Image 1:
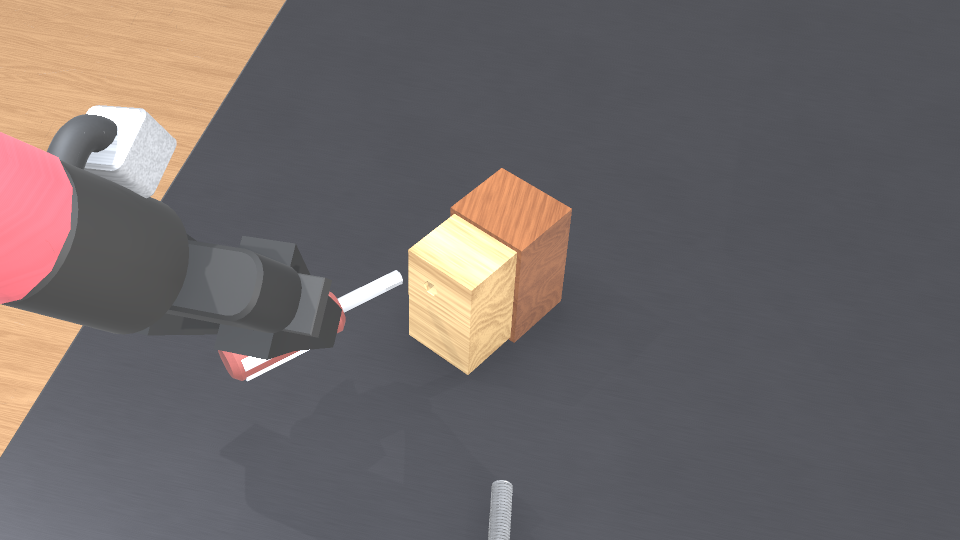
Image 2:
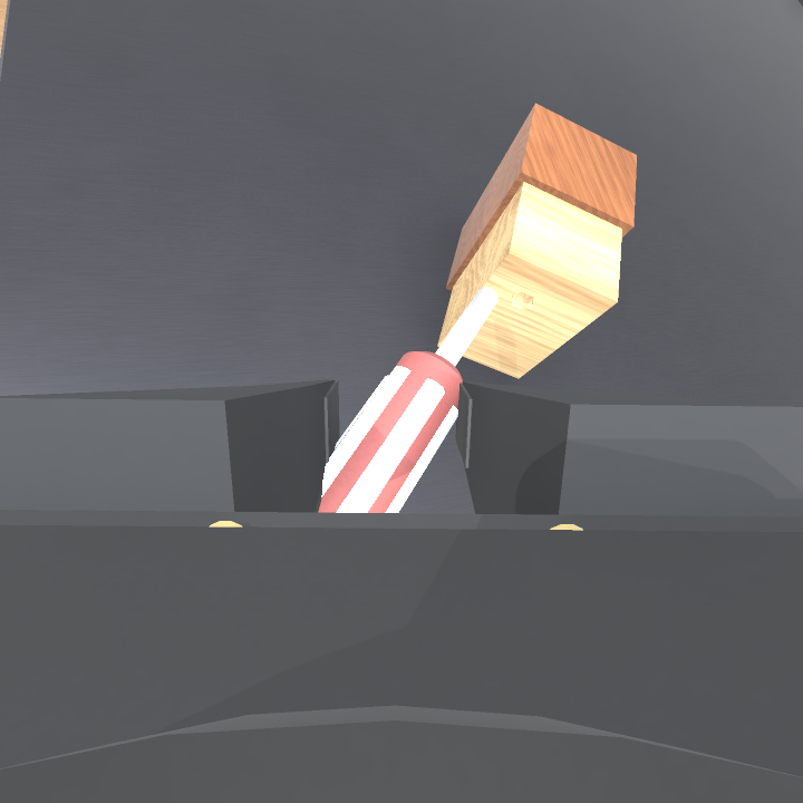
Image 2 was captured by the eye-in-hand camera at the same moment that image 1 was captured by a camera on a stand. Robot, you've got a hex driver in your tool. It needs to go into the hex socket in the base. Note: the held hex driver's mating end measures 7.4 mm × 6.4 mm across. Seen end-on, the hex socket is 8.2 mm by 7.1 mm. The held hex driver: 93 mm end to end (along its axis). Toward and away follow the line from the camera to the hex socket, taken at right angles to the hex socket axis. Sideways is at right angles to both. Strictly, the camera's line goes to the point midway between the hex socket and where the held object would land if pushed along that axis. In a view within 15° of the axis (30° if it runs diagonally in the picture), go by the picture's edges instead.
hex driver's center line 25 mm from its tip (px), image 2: x=453, y=347
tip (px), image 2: x=489, y=294
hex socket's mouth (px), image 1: x=430, y=288
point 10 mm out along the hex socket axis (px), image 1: x=416, y=299
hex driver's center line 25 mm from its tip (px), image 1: x=355, y=298
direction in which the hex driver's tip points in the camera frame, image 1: [0.84, -0.42, 0.35]
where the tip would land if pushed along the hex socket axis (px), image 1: x=409, y=268
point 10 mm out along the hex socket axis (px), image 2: x=517, y=323
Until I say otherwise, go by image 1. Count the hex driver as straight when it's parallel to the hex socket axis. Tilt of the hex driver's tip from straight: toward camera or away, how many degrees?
Toward, 12°
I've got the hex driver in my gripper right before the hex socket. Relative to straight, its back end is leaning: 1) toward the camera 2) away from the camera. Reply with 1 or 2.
2
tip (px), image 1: x=400, y=276
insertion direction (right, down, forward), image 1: [0.65, -0.54, 0.54]
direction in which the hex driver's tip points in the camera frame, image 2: [0.52, -0.76, 0.39]
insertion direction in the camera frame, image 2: [0.25, -0.87, 0.43]
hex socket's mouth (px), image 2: x=521, y=300
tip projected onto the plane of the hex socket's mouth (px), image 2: x=493, y=278
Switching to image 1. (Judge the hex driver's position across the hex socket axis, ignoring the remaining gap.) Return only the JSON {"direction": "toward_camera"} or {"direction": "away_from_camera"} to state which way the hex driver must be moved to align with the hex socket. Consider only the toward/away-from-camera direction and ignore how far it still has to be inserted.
{"direction": "toward_camera"}
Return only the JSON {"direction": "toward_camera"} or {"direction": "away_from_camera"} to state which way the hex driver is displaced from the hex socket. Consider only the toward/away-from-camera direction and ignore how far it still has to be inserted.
{"direction": "away_from_camera"}
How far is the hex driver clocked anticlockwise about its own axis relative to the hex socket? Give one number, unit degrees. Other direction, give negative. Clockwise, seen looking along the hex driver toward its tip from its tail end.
16
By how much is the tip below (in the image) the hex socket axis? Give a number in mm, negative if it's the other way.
-13.9
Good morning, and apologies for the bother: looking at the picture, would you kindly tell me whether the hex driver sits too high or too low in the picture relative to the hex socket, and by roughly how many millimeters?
Too high, by 13.9 mm
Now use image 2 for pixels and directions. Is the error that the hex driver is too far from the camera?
No
